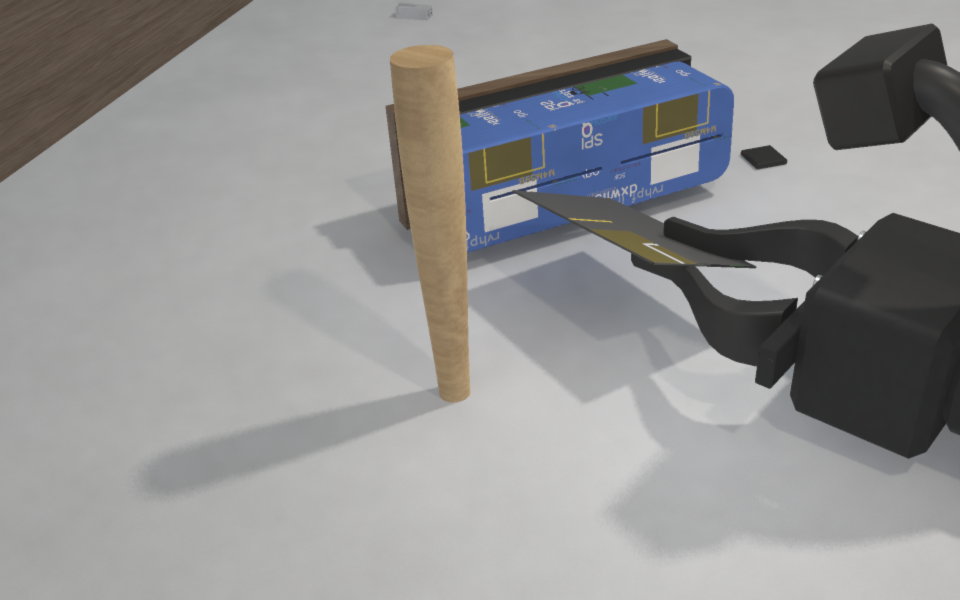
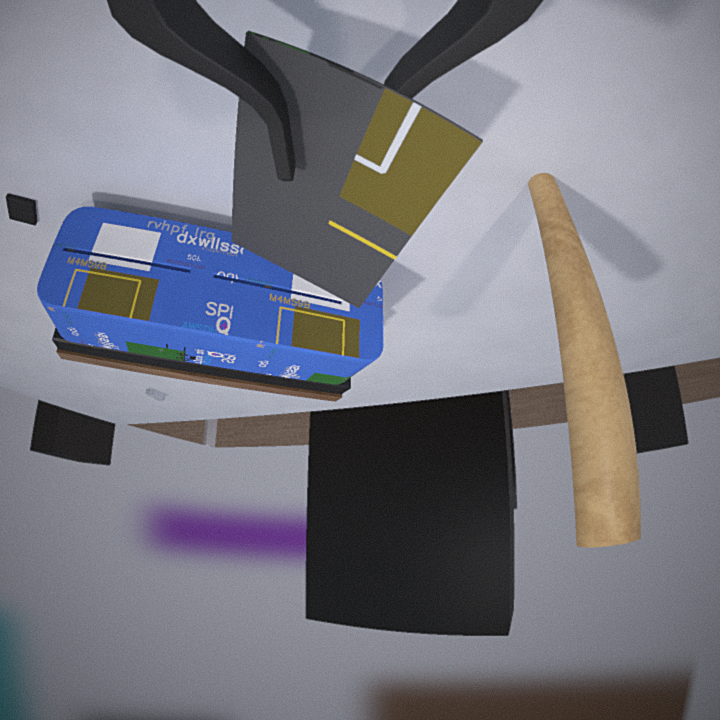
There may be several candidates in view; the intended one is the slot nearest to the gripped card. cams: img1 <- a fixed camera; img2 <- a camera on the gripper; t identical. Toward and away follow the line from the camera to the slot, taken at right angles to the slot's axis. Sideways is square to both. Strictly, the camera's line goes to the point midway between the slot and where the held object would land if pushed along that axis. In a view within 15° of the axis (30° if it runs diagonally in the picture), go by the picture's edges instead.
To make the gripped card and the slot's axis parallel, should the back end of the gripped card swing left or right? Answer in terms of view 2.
right
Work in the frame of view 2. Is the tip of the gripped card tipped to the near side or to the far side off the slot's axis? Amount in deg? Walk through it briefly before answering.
If it were straight, the gripped card would be seen about 35° from end-on
It's seen about 29° from end-on
Its back end leans 35 - 29 = 6° to the near side, so its tip points to the far side
So: far side, 6 degrees
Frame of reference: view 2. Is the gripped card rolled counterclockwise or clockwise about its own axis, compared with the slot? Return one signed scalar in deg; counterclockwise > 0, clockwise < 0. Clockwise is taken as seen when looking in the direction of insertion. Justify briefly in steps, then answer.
Across its tip, its midline runs from [235, 242] to [356, 306]
Matched to the slot, that would run from [225, 264] to [361, 284]
So it's rolled about 22° clockwise
So: -22
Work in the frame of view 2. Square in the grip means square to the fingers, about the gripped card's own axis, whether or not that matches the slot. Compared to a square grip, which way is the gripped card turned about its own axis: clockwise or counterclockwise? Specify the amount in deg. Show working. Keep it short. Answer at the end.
Across its tip, its midline runs from [235, 242] to [356, 306]
Square in the fingers, that would run from [225, 266] to [361, 282]
So it's rolled about 24° clockwise
So: clockwise, 24 degrees
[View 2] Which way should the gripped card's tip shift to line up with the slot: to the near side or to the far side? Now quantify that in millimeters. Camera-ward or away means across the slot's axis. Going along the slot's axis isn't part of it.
far side, 1.8 mm
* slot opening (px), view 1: [547, 183]
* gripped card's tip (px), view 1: [562, 195]
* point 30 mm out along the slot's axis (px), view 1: [581, 212]
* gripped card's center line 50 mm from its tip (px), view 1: [641, 233]
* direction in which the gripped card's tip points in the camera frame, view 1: [-0.55, -0.37, 0.75]
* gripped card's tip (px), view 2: [294, 273]
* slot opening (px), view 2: [279, 288]
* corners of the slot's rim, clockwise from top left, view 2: [216, 274], [340, 300], [340, 303], [215, 277]
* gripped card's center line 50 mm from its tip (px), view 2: [322, 185]
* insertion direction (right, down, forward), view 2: [-0.43, 0.32, 0.85]
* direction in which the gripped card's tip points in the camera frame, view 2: [-0.28, 0.28, 0.92]
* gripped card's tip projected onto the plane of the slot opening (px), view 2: [282, 294]
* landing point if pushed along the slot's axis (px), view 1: [544, 179]
